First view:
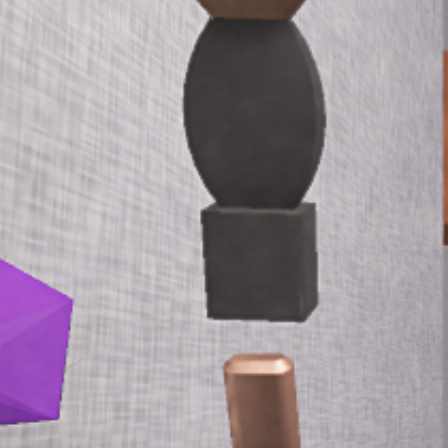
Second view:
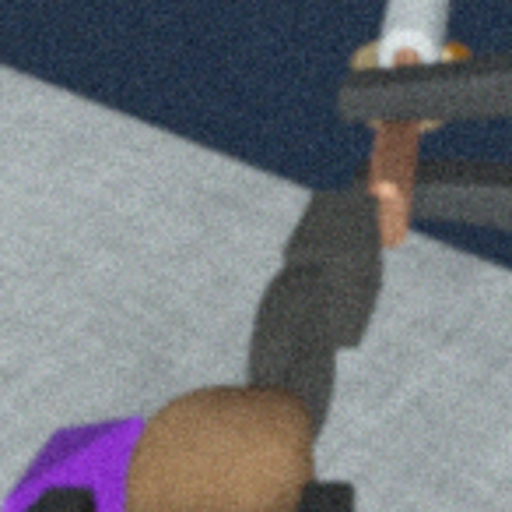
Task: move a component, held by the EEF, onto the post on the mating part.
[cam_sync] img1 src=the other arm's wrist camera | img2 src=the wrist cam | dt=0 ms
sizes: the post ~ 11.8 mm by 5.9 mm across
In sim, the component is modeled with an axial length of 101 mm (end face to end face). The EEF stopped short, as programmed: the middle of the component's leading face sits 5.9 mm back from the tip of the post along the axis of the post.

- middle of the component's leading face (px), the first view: (264, 312)
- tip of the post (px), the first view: (257, 357)
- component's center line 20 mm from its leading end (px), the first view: (259, 195)
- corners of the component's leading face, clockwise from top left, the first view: (205, 319), (226, 301), (319, 304), (305, 323)
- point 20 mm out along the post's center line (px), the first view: (245, 244)
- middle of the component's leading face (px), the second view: (348, 238)
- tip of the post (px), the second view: (385, 220)
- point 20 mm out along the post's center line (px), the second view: (375, 288)
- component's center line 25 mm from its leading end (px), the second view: (309, 326)
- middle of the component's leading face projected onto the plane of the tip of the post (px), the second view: (352, 220)
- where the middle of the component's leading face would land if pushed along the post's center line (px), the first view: (267, 343)
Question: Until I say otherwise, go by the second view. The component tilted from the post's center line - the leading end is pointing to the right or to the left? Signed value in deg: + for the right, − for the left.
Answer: +7
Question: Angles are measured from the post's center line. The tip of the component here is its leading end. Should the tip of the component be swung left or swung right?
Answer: It should be swung left.
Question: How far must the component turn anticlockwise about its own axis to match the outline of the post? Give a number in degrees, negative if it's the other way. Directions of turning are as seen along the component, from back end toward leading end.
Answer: +3
